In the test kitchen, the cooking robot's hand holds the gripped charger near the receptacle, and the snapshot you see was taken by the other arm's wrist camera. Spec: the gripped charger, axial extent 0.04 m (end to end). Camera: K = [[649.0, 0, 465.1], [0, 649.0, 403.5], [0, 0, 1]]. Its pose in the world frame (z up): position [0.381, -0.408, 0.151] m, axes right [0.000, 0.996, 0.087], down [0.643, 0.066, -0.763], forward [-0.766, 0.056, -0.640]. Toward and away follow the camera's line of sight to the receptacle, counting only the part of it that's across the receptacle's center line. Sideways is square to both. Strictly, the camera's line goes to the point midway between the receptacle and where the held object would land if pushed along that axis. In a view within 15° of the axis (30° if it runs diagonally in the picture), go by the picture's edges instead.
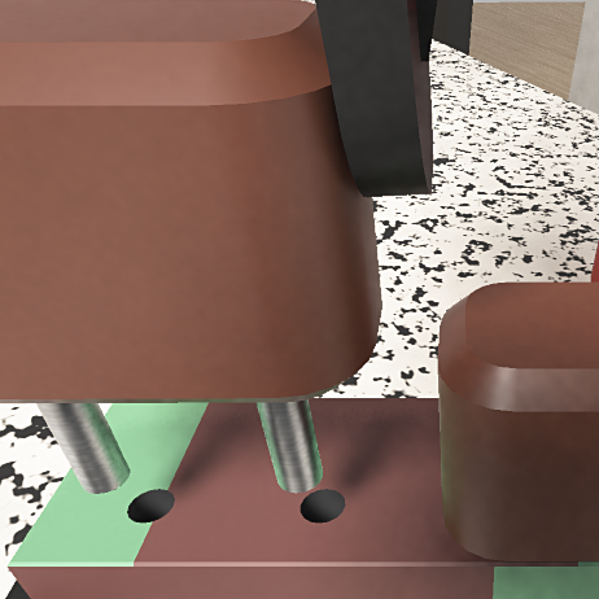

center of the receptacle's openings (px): x=236, y=505
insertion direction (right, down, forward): [0.00, 0.76, 0.64]
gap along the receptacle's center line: 8 mm
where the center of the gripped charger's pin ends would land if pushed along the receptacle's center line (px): x=224, y=531
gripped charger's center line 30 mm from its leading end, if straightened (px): x=91, y=179
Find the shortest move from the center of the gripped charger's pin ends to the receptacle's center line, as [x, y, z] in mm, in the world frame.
[-3.6, 0.4, 0.0]
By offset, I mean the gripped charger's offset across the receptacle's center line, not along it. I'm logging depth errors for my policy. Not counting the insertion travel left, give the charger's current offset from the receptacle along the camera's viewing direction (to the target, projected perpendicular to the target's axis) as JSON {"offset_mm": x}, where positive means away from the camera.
{"offset_mm": -3}
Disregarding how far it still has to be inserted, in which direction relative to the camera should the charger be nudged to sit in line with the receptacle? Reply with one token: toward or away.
away
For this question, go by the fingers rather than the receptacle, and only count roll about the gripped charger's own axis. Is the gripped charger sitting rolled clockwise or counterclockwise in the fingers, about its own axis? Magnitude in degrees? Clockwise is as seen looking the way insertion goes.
0°
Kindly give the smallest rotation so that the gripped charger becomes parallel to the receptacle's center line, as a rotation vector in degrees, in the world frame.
[0, 0, 0]
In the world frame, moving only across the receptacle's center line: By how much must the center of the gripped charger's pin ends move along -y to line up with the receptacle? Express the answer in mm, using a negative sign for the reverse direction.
0
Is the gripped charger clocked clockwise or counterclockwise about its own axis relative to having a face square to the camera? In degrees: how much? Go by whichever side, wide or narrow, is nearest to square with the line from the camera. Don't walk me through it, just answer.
clockwise, 30°
